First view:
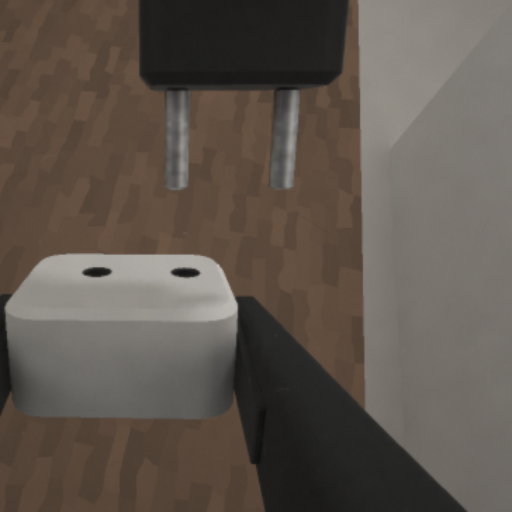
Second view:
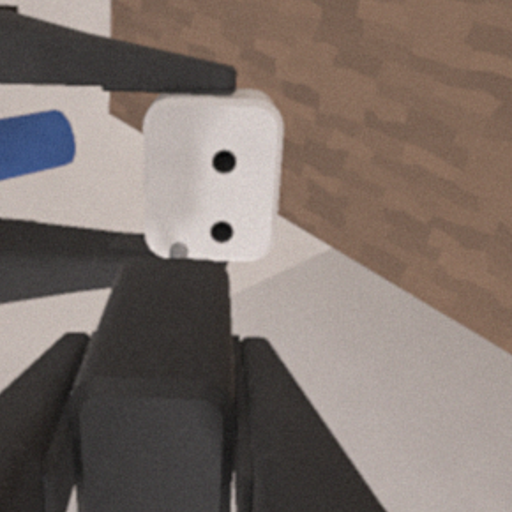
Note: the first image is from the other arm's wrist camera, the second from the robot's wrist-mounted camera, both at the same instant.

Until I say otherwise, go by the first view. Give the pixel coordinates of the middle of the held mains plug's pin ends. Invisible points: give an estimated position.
[228, 188]
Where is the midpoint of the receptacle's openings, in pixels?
[141, 272]
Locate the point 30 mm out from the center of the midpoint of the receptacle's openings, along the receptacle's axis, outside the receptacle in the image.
[140, 129]
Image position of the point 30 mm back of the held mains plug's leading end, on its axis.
[235, 10]
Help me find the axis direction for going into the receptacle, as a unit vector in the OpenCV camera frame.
[0.00, 0.97, 0.24]
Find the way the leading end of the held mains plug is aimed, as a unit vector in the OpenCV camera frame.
[0.00, 0.97, 0.24]
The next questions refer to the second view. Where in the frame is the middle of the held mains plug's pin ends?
[178, 286]
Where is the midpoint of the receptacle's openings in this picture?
[222, 197]
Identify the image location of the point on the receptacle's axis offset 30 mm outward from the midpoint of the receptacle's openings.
[224, 240]
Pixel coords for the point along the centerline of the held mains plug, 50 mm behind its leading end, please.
[159, 427]
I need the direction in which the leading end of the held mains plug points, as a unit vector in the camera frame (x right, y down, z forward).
[0.04, -0.36, 0.93]
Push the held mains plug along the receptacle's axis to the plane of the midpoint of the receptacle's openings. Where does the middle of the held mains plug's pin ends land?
[183, 254]
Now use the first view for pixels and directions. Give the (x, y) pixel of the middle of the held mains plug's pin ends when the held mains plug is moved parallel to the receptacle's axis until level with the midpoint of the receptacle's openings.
[223, 290]
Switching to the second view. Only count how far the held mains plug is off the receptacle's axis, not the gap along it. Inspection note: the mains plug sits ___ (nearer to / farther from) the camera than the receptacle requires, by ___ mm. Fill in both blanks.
Farther from, 16.7 mm
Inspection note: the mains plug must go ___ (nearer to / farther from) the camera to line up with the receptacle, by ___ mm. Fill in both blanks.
Nearer to, 16.7 mm
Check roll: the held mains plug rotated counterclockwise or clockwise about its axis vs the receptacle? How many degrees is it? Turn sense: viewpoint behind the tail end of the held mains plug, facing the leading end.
0°
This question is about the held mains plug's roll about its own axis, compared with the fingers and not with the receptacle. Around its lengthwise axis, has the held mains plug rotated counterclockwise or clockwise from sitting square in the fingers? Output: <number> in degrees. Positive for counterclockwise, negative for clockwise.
0
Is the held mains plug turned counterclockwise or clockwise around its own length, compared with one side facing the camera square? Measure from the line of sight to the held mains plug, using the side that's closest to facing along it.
Counterclockwise
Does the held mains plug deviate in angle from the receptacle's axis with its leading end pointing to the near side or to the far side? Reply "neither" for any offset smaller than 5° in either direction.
neither
